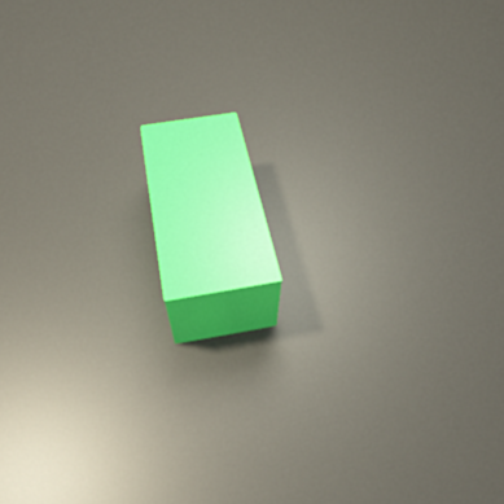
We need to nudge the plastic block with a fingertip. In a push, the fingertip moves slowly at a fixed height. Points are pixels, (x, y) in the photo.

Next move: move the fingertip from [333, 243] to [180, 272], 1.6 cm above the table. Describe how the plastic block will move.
It slides, and turns clockwise by about 50° (seen from above).
